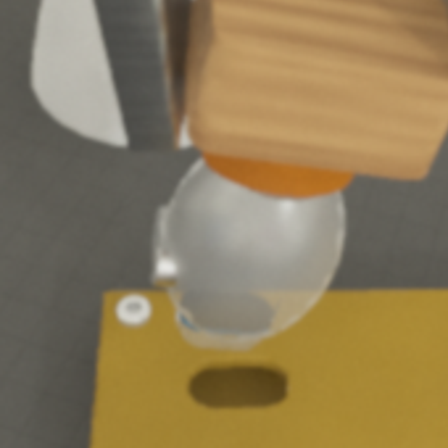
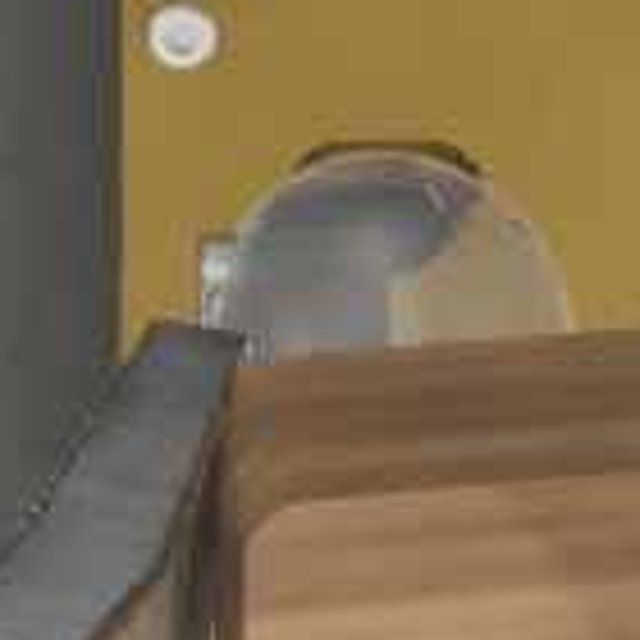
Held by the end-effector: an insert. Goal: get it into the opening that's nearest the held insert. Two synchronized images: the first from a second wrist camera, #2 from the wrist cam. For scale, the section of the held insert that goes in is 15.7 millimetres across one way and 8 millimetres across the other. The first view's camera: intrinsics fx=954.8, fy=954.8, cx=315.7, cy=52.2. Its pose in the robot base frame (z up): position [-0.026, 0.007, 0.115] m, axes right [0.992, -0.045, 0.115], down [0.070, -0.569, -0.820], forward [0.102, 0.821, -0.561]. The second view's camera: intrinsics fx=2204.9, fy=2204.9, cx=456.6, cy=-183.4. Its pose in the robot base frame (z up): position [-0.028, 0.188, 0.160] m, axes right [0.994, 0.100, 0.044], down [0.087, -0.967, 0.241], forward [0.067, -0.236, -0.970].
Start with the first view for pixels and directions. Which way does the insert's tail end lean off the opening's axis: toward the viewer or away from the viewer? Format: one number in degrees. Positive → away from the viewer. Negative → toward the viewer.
0
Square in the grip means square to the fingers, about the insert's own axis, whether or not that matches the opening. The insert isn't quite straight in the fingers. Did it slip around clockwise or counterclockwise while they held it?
It slipped around counterclockwise, 7 degrees.
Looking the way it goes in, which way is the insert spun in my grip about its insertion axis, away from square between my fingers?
Counterclockwise
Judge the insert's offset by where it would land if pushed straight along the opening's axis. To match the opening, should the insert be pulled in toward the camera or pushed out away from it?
Pulled in
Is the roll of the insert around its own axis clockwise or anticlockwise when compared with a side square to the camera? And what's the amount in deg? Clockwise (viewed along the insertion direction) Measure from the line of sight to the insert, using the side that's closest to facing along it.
18° anticlockwise
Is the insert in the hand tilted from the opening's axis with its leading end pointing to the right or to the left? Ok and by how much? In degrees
9° left
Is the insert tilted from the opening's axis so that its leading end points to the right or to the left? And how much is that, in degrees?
9° left
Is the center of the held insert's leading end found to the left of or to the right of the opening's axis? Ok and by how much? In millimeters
4.1 mm left
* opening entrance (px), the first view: (238, 381)
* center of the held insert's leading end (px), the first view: (219, 332)
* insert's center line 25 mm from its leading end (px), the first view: (255, 227)
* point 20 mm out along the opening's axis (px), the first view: (247, 302)
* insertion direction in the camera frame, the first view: [-0.12, 0.82, 0.56]
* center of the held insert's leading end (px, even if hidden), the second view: (343, 205)
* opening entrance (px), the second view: (385, 190)
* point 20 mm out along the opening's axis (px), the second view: (388, 291)
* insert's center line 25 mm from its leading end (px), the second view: (396, 347)
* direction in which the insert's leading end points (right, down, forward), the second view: [-0.21, -0.25, 0.94]
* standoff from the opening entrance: 9.5 mm
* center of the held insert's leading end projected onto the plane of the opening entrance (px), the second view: (344, 162)
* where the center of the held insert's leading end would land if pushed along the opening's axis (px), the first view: (216, 368)
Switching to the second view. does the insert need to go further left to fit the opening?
no
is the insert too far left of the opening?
yes
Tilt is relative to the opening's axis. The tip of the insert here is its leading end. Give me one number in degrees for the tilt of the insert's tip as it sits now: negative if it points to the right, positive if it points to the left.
+9°
